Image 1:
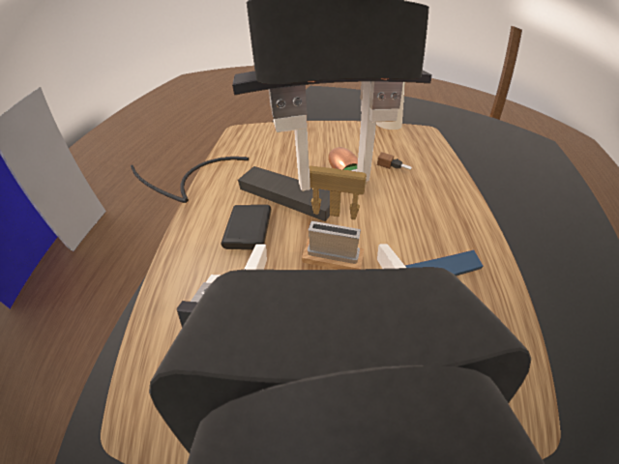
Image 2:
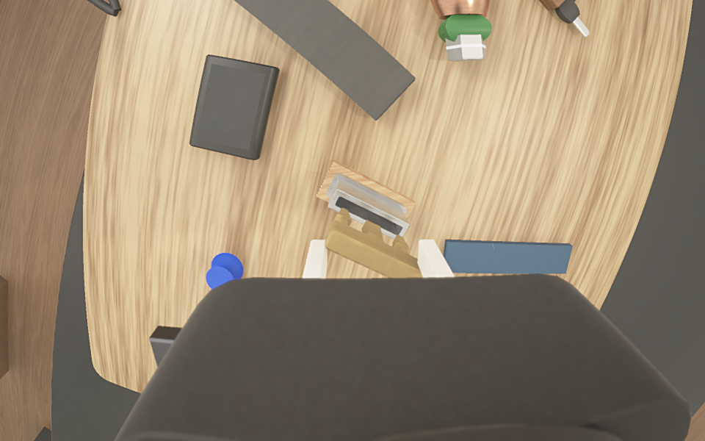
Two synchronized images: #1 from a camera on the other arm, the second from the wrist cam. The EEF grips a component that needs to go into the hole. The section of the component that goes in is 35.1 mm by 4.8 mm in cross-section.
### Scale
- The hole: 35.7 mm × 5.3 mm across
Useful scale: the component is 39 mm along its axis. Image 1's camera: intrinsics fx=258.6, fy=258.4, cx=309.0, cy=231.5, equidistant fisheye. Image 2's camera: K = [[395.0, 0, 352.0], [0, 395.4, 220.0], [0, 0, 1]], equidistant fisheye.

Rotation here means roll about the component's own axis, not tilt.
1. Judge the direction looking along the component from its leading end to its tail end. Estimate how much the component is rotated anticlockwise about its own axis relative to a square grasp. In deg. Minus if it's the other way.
27
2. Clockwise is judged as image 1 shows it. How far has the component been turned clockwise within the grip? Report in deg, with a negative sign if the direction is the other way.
27
